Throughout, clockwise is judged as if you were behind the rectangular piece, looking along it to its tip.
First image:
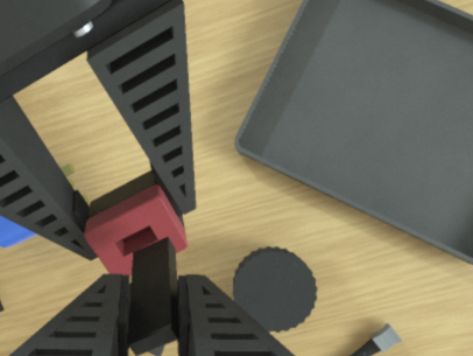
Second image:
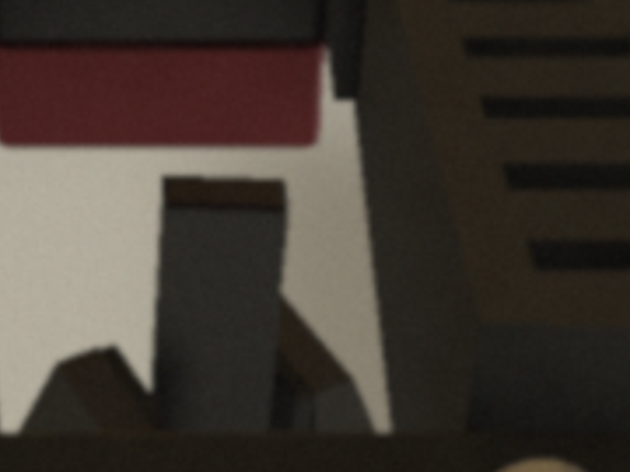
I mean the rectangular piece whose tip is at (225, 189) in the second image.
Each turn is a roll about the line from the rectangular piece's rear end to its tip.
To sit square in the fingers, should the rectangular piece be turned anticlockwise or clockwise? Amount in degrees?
Clockwise, 29 degrees
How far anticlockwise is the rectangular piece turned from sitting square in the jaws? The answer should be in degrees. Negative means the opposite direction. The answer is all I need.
29
